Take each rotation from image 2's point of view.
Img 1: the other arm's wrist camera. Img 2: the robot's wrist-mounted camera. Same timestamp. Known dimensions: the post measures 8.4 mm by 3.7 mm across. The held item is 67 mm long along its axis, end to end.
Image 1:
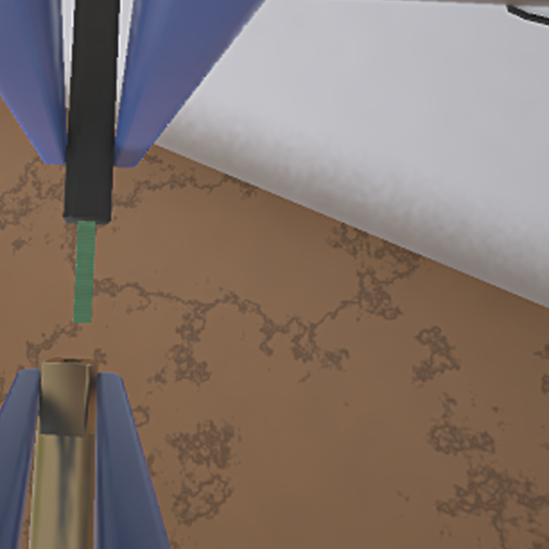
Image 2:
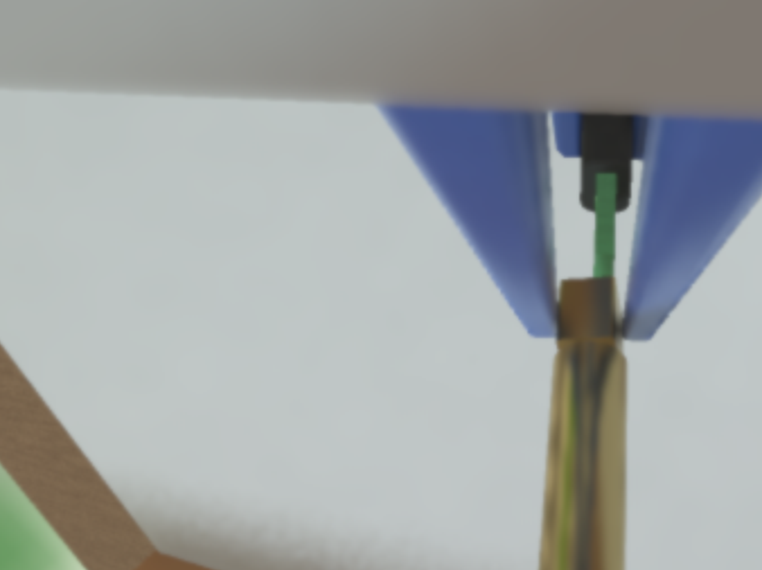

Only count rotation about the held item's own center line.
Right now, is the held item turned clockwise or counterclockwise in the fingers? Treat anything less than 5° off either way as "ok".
counterclockwise
